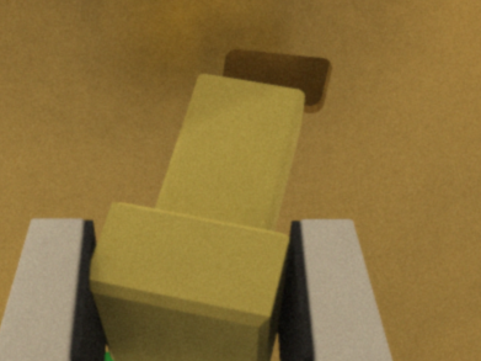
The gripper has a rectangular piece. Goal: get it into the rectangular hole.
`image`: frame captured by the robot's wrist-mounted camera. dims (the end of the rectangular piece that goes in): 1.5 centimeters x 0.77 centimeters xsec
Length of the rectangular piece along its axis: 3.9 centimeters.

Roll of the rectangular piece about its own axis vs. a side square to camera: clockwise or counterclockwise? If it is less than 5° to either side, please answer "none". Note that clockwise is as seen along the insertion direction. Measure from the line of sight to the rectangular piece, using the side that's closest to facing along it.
counterclockwise
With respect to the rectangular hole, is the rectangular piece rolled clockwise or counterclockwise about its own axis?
counterclockwise
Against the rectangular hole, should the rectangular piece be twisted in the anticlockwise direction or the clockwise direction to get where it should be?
clockwise
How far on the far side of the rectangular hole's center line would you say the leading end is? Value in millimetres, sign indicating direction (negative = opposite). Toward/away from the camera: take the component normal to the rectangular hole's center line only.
-2.8
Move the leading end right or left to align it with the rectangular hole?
right
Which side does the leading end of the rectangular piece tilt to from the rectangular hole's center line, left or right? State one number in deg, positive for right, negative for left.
19
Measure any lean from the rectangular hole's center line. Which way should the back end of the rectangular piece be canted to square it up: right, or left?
It should be canted right.
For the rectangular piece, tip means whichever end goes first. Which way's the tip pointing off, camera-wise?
Toward the camera.
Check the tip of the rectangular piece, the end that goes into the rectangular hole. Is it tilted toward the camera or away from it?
Toward the camera
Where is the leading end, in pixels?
[250, 101]
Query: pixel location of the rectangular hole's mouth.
[275, 82]
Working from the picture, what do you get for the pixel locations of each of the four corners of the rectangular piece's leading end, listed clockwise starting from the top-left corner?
[197, 72], [305, 90], [301, 129], [199, 111]
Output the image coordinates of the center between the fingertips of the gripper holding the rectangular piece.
[192, 274]
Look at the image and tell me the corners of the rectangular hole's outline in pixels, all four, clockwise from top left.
[226, 48], [334, 59], [321, 114], [218, 104]
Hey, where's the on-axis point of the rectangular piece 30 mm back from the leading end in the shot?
[197, 283]
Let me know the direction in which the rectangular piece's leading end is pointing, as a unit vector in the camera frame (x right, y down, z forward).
[0.24, -0.88, 0.41]
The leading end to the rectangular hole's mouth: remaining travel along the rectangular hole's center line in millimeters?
10.0 mm
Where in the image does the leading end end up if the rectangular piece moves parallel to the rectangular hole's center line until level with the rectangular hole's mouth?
[246, 70]
